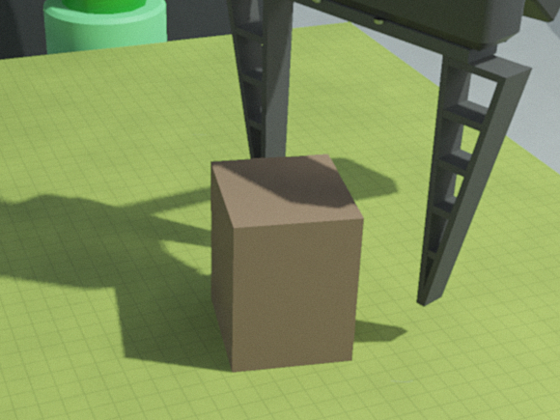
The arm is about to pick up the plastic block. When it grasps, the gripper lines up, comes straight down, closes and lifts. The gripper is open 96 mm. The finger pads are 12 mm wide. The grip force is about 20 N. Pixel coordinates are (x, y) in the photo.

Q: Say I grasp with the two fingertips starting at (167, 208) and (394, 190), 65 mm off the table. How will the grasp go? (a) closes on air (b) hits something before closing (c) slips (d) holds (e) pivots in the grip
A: d
